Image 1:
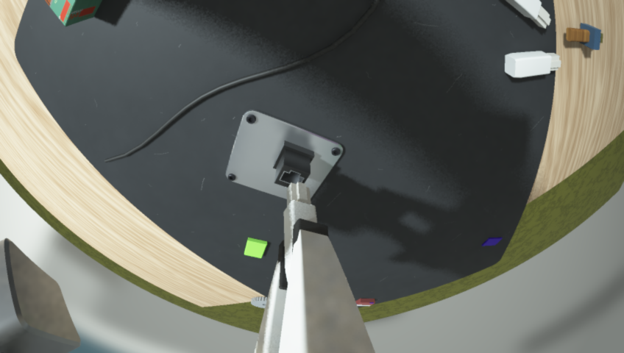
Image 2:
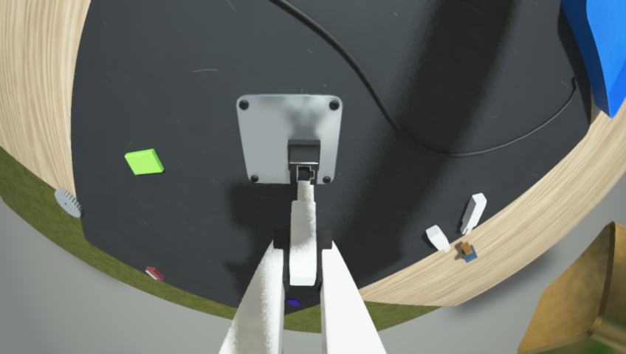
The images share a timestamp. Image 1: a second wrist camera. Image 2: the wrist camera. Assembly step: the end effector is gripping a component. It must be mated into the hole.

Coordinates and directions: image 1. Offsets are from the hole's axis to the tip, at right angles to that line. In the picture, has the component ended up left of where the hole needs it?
No
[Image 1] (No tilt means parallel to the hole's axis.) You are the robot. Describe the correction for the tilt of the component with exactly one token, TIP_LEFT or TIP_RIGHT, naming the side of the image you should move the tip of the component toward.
TIP_RIGHT
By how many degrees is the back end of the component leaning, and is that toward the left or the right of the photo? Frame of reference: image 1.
4.9°, toward the right.
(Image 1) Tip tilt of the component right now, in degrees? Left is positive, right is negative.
+4.9°
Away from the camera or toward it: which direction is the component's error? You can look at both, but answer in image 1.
Away from the camera.
